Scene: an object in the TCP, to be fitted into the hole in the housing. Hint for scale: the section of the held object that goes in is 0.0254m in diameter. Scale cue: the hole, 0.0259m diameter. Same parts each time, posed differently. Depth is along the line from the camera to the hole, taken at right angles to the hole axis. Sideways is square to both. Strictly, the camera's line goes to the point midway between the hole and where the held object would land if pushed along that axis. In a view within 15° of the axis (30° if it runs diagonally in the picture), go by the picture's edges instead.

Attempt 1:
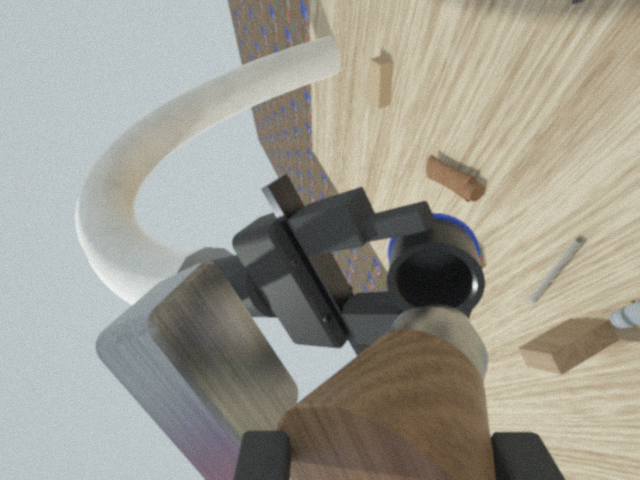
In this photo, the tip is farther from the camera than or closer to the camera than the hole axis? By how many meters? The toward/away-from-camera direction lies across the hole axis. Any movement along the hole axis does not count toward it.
Closer, 0.0009 m
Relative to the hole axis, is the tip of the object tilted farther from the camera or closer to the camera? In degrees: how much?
Farther, 4.1 degrees
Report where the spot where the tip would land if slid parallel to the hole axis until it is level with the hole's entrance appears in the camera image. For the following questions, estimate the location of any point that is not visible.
(439, 282)
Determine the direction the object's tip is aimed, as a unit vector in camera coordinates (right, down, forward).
[0.53, -0.38, 0.76]

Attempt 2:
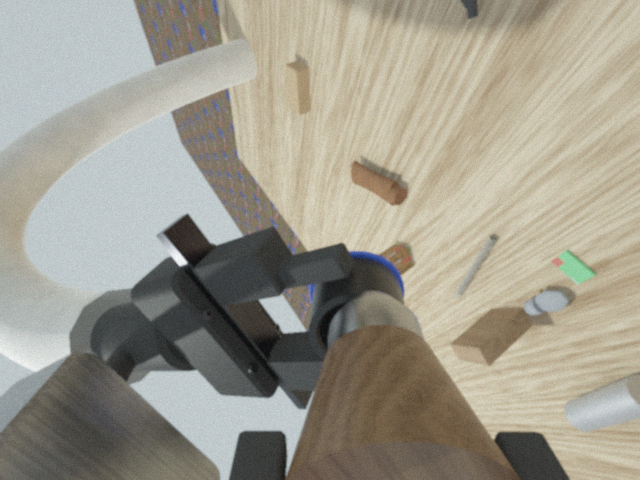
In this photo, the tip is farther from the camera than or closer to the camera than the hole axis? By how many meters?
Closer, 0.0101 m
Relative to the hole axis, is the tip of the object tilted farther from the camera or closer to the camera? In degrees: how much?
Closer, 1.1 degrees
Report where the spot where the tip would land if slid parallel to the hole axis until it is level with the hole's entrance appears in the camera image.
(370, 309)
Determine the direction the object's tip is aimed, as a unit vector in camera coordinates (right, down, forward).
[0.05, -0.47, 0.88]

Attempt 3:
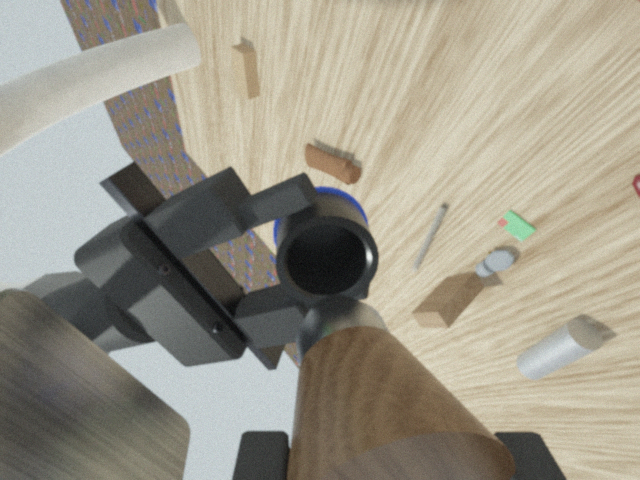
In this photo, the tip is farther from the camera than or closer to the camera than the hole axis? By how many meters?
Farther, 0.0118 m
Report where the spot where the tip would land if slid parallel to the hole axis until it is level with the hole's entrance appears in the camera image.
(329, 294)
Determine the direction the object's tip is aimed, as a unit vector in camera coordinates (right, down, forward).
[-0.18, -0.44, 0.88]

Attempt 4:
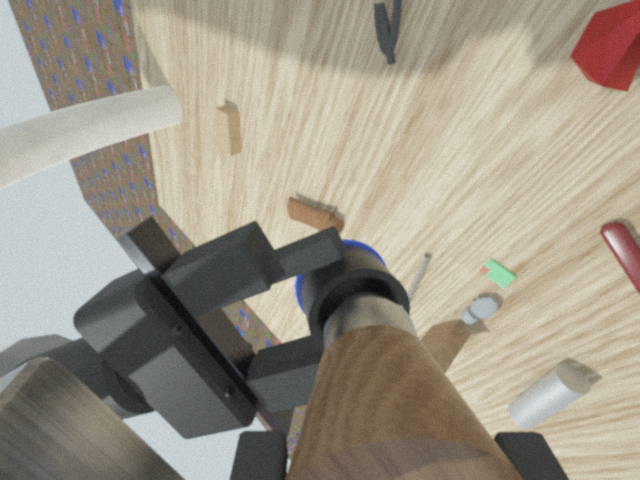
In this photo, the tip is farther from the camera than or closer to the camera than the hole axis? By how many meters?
Closer, 0.0018 m
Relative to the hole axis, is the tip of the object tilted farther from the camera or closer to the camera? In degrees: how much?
Closer, 2.6 degrees
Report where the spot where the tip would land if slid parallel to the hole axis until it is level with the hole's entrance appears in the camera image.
(362, 310)
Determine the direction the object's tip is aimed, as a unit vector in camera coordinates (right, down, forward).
[0.01, -0.46, 0.89]

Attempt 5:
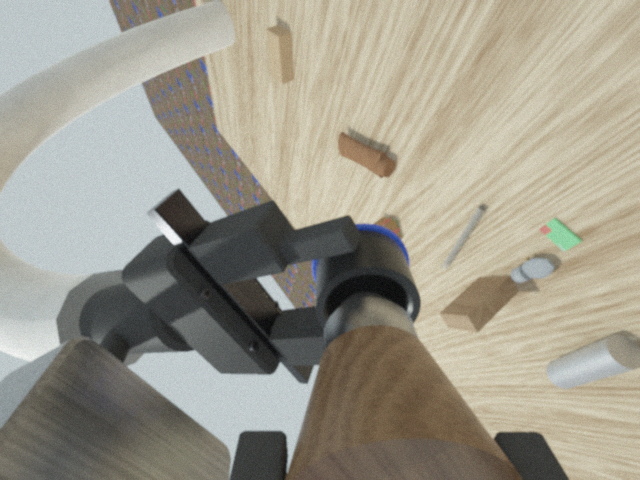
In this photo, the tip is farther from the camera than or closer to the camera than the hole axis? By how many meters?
Closer, 0.0016 m
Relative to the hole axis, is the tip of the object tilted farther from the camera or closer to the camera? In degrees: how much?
Farther, 4.2 degrees
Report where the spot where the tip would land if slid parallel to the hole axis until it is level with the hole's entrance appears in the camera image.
(363, 306)
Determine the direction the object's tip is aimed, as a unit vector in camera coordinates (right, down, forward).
[0.01, -0.46, 0.89]

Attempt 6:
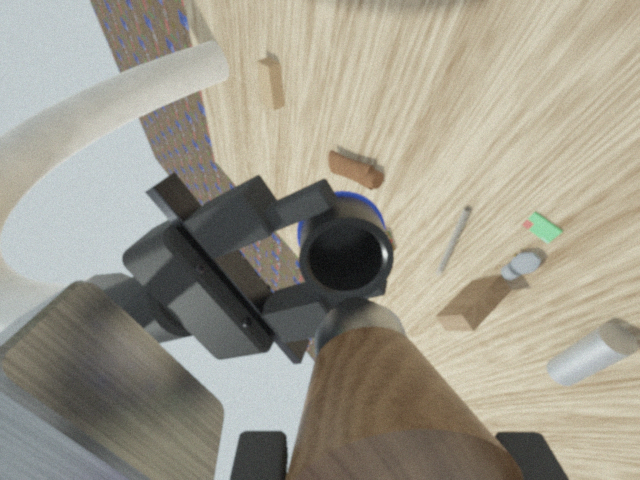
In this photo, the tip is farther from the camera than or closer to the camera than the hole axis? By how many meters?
Farther, 0.0094 m
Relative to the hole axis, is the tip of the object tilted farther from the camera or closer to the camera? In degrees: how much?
Farther, 1.0 degrees
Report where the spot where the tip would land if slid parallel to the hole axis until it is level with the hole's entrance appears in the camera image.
(348, 284)
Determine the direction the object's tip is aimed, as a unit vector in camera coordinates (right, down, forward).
[-0.05, -0.41, 0.91]

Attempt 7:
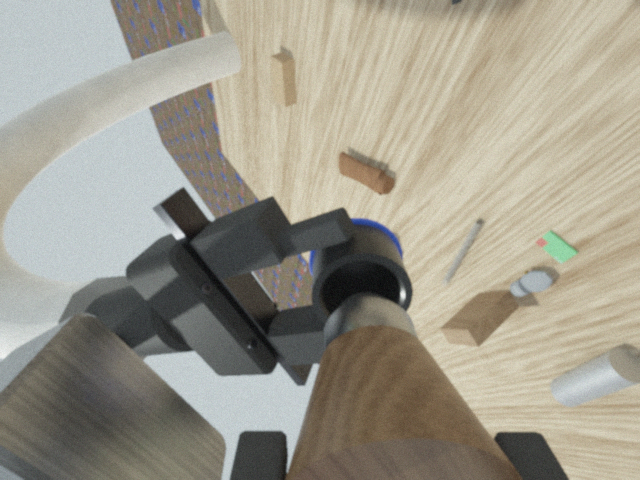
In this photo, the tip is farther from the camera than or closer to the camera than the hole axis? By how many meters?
0.0000 m
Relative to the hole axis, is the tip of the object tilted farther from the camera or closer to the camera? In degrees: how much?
0.0 degrees
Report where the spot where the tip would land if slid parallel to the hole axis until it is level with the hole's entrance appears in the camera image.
(361, 297)
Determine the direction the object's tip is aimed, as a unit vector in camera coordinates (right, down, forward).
[0.01, -0.46, 0.89]

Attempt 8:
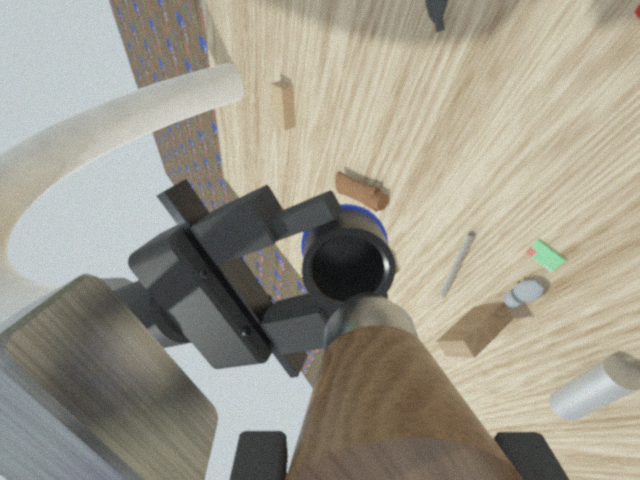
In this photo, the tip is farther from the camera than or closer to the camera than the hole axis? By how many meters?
Farther, 0.0055 m
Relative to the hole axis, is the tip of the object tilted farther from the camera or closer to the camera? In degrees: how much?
Closer, 4.6 degrees
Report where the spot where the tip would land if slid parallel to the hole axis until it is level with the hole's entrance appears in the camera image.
(359, 283)
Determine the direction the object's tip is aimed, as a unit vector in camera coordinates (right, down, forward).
[0.02, -0.45, 0.89]
